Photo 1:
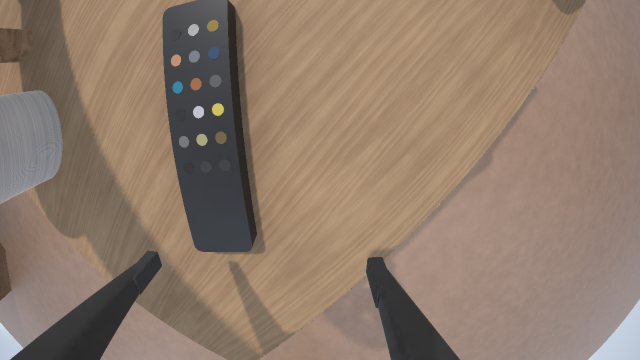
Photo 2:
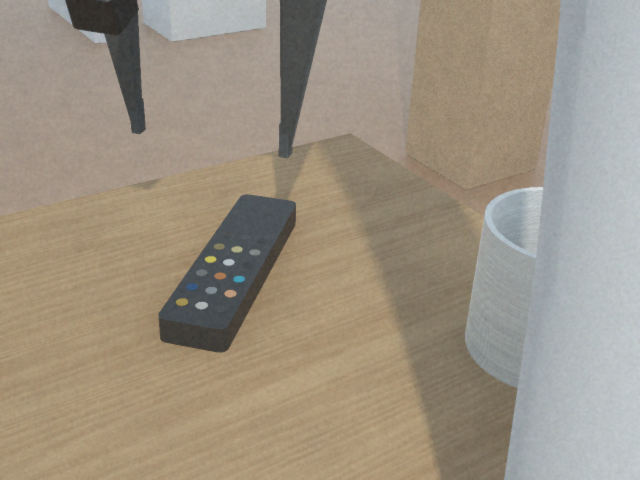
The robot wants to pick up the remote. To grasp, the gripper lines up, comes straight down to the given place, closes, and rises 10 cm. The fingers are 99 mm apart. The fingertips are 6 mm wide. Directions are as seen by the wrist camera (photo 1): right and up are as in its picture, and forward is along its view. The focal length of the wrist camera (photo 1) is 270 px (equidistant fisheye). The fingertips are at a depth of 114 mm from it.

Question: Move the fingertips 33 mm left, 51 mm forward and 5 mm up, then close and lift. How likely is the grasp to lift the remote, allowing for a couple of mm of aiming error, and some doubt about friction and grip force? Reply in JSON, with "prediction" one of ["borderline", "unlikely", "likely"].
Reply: {"prediction": "likely"}
